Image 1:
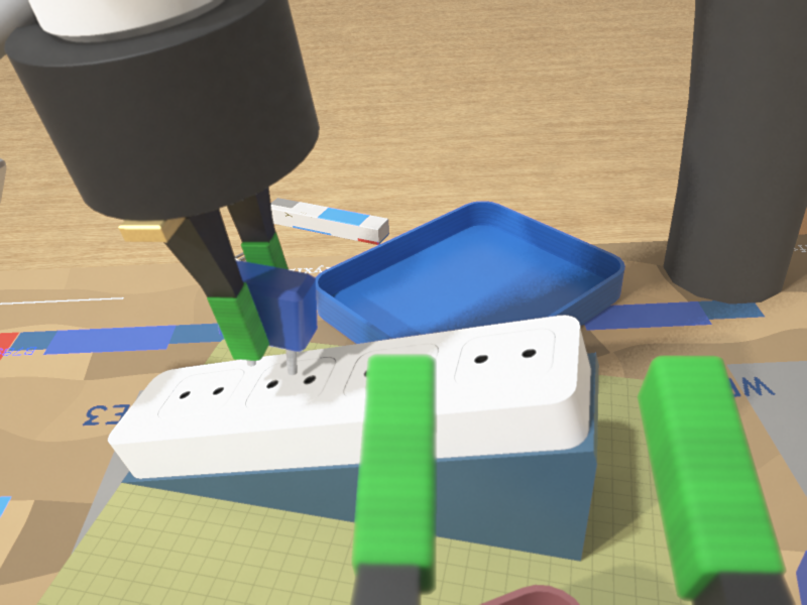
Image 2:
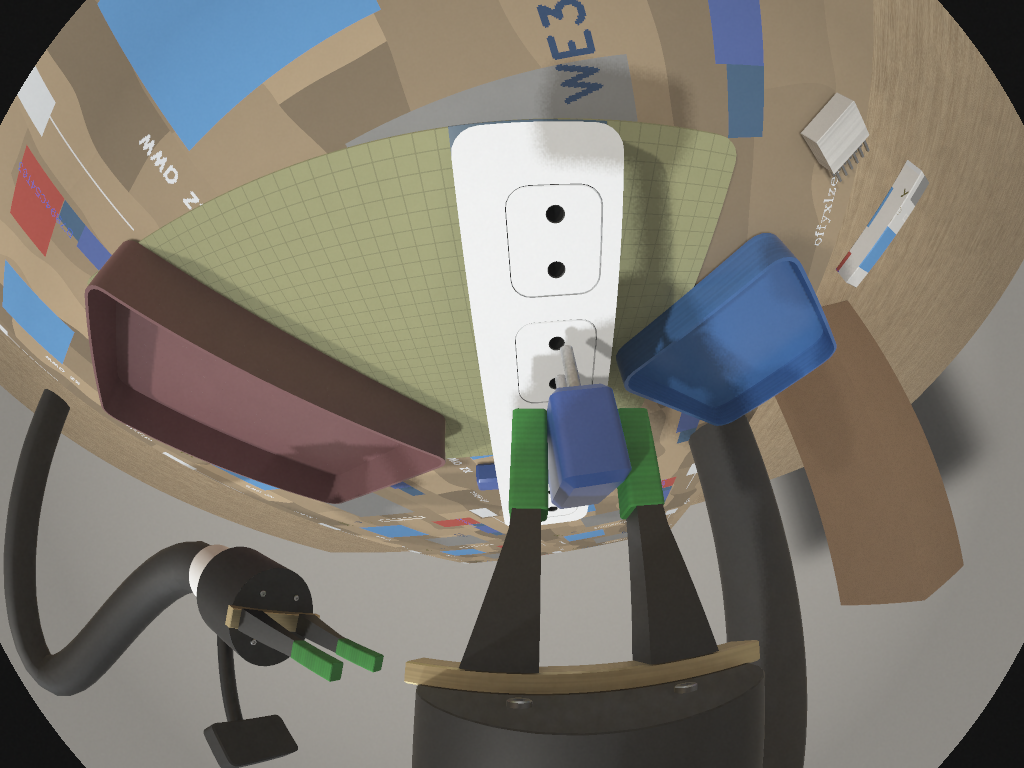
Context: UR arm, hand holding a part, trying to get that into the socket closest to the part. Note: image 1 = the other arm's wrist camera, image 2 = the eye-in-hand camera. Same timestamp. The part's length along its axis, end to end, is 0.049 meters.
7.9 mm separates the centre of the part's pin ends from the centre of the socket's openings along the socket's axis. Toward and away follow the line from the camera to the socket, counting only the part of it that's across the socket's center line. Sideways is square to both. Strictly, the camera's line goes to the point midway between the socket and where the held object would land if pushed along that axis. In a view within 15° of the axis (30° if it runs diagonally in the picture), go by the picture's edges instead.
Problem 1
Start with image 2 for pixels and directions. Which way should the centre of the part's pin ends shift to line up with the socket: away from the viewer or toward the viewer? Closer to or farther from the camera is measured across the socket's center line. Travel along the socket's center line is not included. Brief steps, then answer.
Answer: Image 2: leading end at (562, 362), socket at (556, 364)
Image 1: leading end at (272, 368), socket at (290, 382)
Let g be the gap along the axis, d the offset away from image 2's camera, and s the offset to the right in image 2
s ≈ 2.4 mm
In image 2 it looks 0.2 mm out along the axis: 0.6 g + 0.8 d - 0.01 s = 0.2
In image 1 it looks 9.1 mm out along the axis: 0.86 g - 0.2 d + 0.48 s = 9.1
Solving: g = 7.9 mm, d = -5.7 mm
Final answer: Away
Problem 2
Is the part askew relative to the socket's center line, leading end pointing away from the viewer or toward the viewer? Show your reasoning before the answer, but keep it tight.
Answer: Leading end at (562, 362)
30 mm back along its center line: (578, 441)
If it were straight, that would be at (581, 421)
The difference has a component of 23.1 px away from the viewer
At about 2.14 px/mm, that's 23.1 / 2.14 = 10.8 mm
Its rear end leans asin(10.8 / 30) = 21° that way, so its leading end points toward the viewer
Final answer: Toward
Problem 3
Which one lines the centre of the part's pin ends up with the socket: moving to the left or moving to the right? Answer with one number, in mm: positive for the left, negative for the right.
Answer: 2.4
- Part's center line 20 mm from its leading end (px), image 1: (268, 332)
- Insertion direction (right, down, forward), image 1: [0.33, 0.81, 0.49]
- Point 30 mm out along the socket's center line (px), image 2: (572, 418)
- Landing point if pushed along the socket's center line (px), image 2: (559, 350)
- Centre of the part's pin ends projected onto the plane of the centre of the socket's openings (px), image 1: (279, 382)
